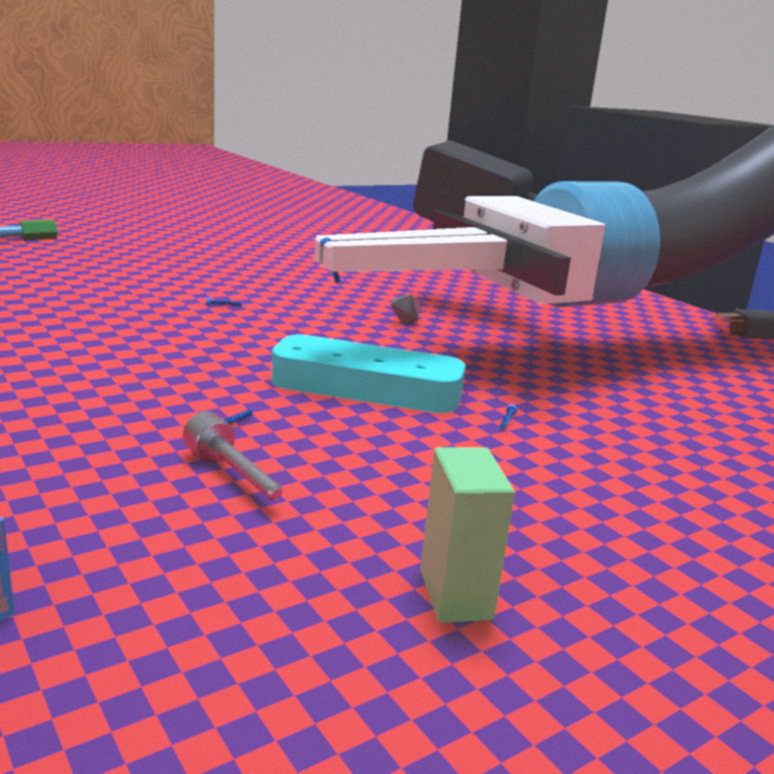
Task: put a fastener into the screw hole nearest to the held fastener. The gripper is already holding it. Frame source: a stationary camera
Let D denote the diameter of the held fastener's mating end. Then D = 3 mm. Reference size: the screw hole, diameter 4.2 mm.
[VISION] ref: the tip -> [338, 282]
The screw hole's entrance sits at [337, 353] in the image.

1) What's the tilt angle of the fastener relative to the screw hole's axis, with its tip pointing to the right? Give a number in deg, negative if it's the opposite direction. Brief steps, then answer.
Tip at [338, 282]
10 mm back along its center line: [331, 260]
If it were straight, that would be at [339, 259]
The difference has a component of 8.0 px to the left
At about 2.42 px/mm, that's 8.0 / 2.42 = 3.3 mm
Its upper end leans asin(3.3 / 10) = 19° that way, so its tip points to the right
So: 19
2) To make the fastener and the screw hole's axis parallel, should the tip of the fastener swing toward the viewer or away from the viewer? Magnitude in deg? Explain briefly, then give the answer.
If it were straight, the fastener would be seen about 75° from end-on
It's seen about 72° from end-on
Its upper end leans 75 - 72 = 3° toward the viewer, so its tip points away from the viewer
So: toward, 3°
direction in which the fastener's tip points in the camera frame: [0.25, 0.86, 0.43]
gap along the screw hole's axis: 32.2 mm
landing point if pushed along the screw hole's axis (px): [333, 354]
